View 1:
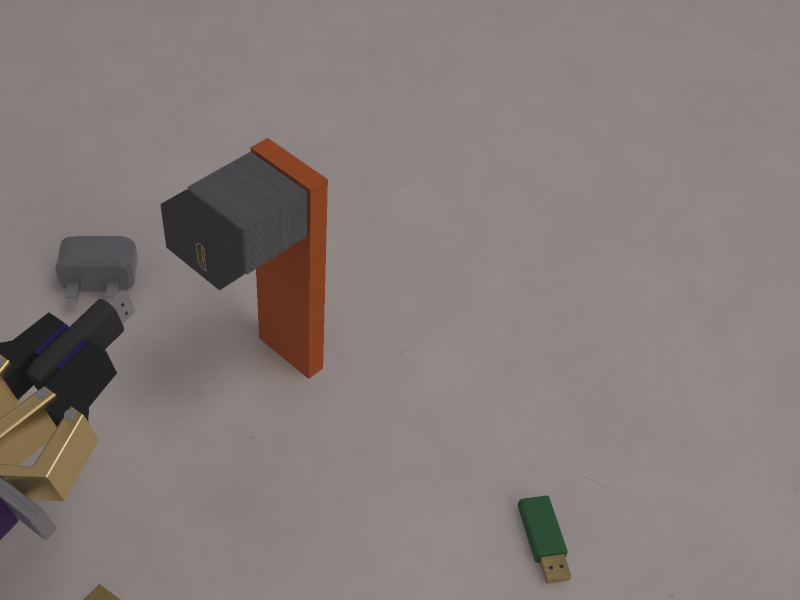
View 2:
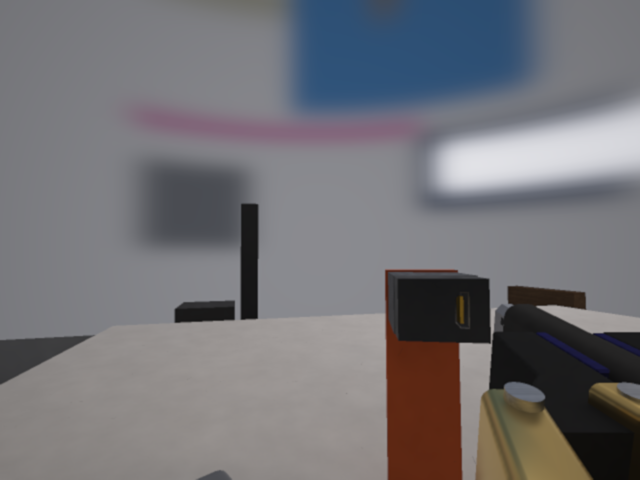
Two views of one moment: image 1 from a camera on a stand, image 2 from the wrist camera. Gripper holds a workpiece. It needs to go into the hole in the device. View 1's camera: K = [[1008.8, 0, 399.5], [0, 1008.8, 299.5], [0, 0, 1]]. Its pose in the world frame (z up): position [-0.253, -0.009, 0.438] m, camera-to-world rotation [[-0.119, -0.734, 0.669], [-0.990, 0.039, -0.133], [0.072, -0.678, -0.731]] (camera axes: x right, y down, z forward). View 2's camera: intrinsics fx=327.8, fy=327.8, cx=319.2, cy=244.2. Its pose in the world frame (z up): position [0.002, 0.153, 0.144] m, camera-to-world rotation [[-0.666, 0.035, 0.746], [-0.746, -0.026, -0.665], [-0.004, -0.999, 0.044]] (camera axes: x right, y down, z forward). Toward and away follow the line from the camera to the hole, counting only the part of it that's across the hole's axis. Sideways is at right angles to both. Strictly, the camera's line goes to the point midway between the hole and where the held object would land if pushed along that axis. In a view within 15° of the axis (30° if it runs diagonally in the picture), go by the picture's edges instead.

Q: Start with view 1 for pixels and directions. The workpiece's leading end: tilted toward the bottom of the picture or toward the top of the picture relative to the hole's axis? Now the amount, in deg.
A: up, 12°

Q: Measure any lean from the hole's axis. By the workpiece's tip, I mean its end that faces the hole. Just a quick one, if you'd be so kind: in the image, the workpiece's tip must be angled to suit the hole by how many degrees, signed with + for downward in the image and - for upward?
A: +12°

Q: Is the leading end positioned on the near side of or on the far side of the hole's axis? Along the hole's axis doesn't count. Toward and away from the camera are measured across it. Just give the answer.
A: near side

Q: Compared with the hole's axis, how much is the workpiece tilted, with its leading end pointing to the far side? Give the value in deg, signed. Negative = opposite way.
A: -3

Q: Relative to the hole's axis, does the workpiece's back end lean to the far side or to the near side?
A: far side

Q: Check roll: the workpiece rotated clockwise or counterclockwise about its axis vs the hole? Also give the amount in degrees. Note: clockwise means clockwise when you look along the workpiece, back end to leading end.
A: clockwise, 1°

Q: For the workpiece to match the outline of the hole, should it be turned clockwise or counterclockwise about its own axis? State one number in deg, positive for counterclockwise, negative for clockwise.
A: 1
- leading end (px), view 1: [127, 299]
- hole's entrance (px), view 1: [201, 256]
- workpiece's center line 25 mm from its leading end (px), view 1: [84, 341]
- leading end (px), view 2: [501, 326]
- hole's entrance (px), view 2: [462, 310]
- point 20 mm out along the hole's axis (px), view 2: [478, 318]
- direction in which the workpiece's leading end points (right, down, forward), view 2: [0.01, -0.13, 0.99]
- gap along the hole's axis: 39 mm
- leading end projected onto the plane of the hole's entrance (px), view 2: [463, 307]
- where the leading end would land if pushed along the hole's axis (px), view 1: [201, 254]

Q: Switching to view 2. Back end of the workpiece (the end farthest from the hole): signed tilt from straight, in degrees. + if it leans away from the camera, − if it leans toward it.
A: 11°

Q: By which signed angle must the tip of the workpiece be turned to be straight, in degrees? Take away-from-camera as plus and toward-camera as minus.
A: +11°
